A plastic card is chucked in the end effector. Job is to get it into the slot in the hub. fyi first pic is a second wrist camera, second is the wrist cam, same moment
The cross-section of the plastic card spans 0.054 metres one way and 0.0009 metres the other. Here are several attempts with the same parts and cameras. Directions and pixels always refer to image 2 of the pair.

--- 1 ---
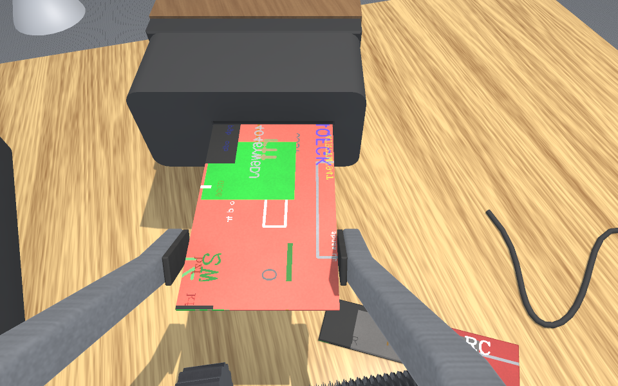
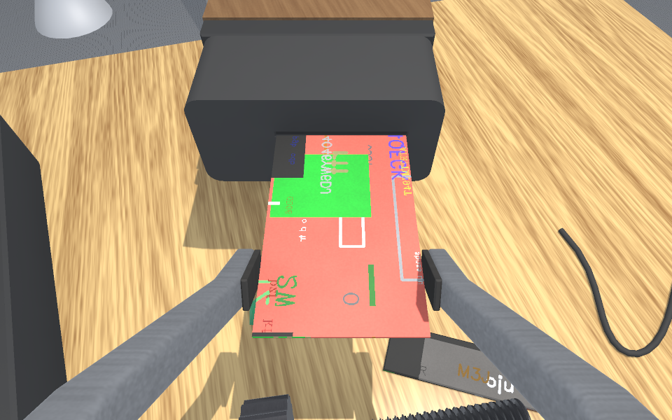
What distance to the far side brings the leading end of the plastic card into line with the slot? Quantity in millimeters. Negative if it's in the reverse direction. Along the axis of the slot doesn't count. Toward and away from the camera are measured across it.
0.0

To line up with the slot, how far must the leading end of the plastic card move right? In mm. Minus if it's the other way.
0.0

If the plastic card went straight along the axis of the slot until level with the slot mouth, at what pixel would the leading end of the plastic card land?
x=341, y=134

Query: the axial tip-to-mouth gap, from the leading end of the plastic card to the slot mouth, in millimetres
1.0

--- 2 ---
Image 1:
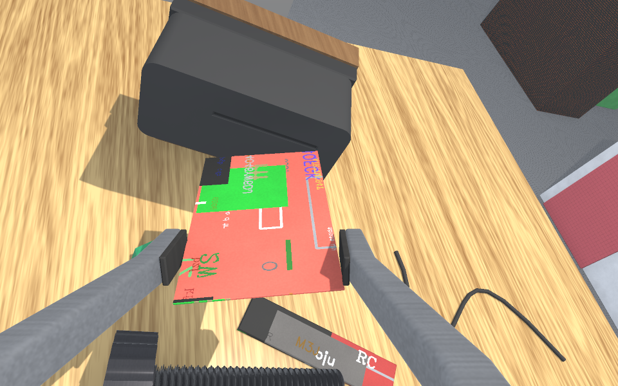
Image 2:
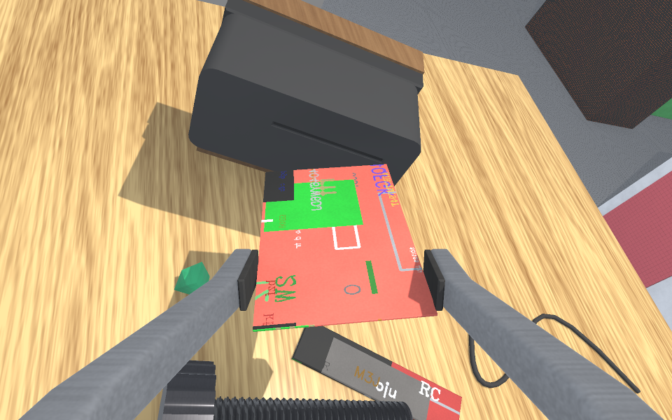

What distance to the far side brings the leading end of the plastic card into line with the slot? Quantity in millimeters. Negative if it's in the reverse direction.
0.0

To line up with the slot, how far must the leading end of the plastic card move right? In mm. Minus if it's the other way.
0.0

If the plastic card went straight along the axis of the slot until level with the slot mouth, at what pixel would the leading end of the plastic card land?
x=329, y=143

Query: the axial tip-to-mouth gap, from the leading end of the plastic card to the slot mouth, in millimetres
16.4

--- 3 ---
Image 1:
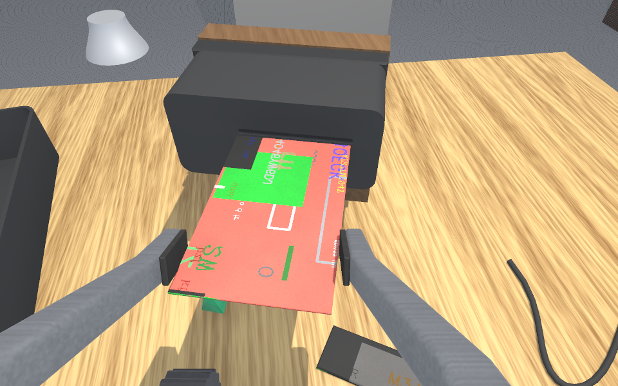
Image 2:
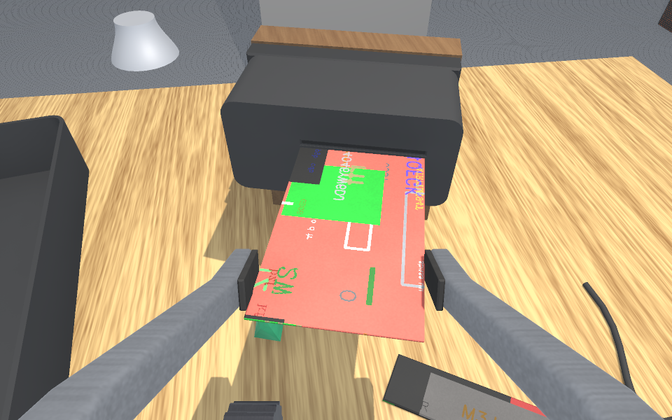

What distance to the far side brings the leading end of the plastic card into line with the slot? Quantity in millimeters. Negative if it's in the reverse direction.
0.2

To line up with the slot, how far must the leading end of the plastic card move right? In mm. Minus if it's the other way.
-0.1

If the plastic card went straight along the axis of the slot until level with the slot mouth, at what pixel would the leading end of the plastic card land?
x=362, y=147

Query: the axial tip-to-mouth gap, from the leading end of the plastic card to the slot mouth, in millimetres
4.0
